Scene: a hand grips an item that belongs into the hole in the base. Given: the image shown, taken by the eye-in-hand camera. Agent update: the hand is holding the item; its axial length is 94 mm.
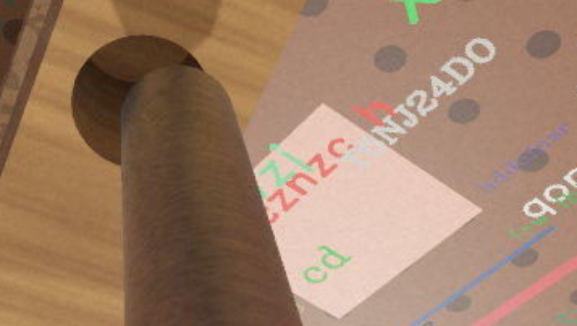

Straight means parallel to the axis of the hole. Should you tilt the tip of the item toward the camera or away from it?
toward

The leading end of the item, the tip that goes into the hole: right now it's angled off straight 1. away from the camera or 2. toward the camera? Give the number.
1

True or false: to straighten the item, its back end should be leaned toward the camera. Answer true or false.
false

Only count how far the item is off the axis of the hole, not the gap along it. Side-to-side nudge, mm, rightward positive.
-5.1 mm

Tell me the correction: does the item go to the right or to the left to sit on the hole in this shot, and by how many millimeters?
To the left, 5.1 millimeters

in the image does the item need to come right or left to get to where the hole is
left

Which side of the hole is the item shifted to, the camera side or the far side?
The far side, 0.9 mm.

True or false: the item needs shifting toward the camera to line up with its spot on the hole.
True

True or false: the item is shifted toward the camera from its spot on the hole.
False
